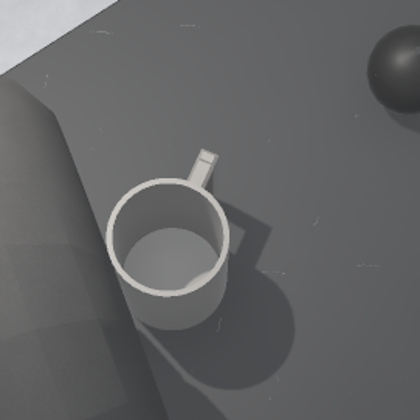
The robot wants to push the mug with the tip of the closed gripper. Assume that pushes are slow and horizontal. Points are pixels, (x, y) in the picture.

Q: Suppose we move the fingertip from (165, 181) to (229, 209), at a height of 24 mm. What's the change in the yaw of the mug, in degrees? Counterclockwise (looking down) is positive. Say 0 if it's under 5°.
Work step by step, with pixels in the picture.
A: In the picture, it goes mostly right.
The center of mass is at (174, 252). Projected to the push's height, it's at (175, 259).
The push's line passes above the center of mass.
Pushing right, above the center of mass, turns it clockwise.
Answer: -35
